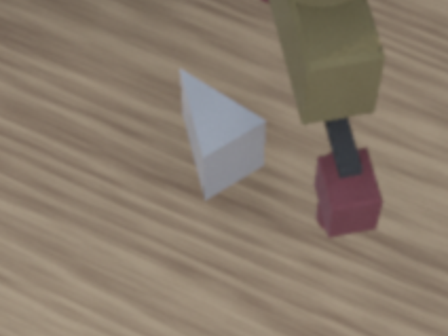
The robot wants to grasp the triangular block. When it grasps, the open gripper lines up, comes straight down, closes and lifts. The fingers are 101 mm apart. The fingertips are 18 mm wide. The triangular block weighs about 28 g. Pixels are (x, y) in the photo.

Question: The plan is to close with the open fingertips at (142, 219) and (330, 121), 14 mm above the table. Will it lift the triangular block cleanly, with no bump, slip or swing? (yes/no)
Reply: yes
